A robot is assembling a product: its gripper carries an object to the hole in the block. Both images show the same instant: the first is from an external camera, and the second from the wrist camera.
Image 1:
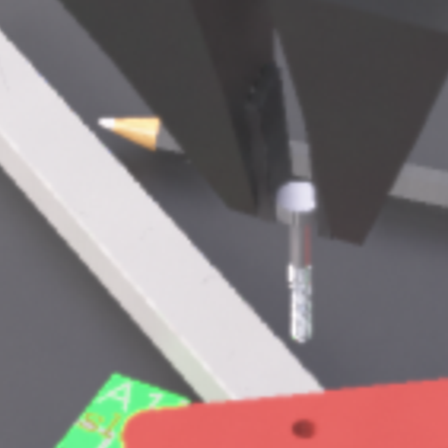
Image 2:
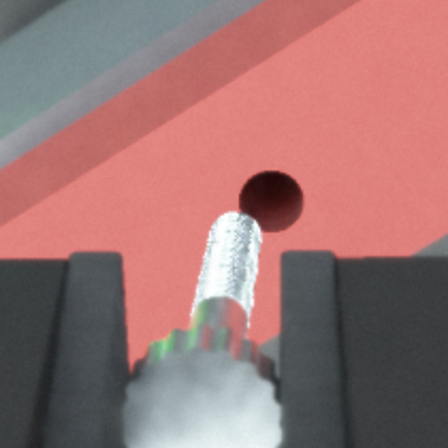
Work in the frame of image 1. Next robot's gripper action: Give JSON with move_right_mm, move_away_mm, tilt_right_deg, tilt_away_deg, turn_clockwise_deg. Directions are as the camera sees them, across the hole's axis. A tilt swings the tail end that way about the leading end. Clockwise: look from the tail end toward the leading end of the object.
{"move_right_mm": 1.1, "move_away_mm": -3.5, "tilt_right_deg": 3, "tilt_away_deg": -1, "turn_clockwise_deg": 0}
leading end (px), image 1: [301, 335]
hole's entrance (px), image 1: [304, 428]
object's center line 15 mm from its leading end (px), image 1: [300, 257]
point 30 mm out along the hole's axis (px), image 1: [311, 279]
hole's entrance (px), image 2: [271, 201]
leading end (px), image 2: [235, 235]
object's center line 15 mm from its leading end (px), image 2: [218, 330]
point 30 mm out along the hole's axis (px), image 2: [278, 374]
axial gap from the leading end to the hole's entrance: 16.1 mm
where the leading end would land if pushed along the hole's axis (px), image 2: [237, 160]
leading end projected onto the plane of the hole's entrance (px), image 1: [298, 413]
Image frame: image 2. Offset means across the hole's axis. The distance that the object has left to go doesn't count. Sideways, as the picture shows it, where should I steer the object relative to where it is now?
Further right
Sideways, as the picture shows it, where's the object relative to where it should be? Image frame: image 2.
Too far left
